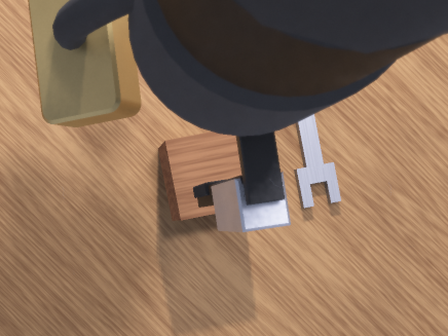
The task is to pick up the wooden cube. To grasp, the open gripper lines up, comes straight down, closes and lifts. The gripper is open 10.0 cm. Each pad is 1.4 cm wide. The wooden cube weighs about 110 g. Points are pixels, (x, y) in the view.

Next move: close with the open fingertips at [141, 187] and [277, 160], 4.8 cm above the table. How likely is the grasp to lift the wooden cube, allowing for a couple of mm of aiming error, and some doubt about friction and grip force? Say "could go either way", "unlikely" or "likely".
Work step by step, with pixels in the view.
Way in: clear.
The fingers overlap it by 1.0 cm from their tips.
Width at the pads: 5.6 cm
Once gripped, the pads press on it head-on.
Weight: about 110 g
Center of mass: [206, 175], 0.0 cm horizontally from the middle of where it's gripped
The pads can hold that.
Answer: likely
